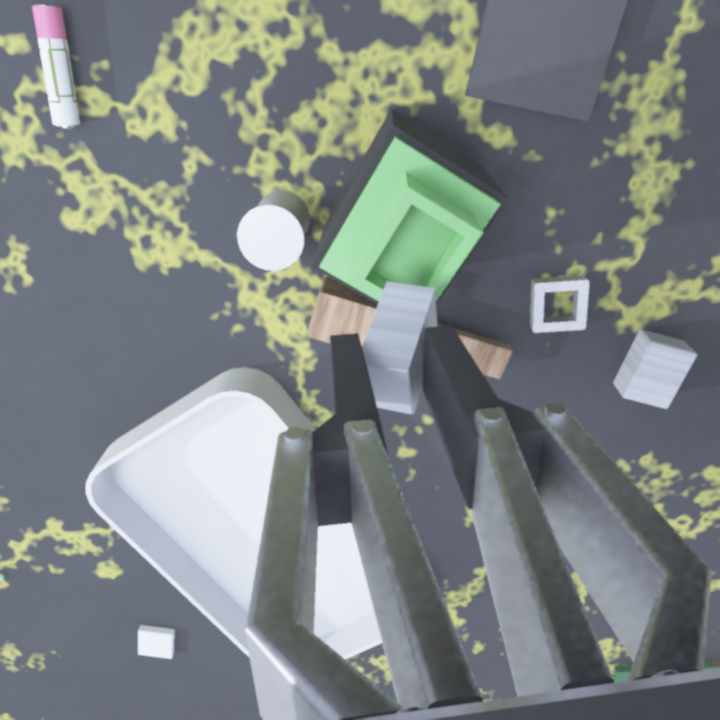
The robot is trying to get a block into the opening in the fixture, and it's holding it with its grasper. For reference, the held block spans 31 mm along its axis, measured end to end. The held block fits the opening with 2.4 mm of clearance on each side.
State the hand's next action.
Tilt the block's rear end 20° to the right and 28° toward the viewer, pivoting on its leading end. Roll it 33° clockwise, as seen from its rear end. Move the block 2.0 mm to the right and 13.6 mm toward the viewer. Then slide it straight in.
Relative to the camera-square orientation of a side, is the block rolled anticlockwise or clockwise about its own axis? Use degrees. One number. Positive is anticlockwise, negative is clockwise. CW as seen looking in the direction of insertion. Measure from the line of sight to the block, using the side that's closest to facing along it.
+16
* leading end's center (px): (413, 308)
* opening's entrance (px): (414, 258)
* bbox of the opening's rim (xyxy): [364, 204, 465, 309]
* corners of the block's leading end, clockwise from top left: (389, 281), (433, 288), (436, 333), (396, 326)
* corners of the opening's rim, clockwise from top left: (411, 204), (465, 236), (416, 309), (364, 279)
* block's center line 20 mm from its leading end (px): (396, 359)
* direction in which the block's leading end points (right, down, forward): [0.30, -0.80, 0.52]
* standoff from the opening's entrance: 8.5 mm
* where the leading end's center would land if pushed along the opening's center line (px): (412, 298)
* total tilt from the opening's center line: 34°
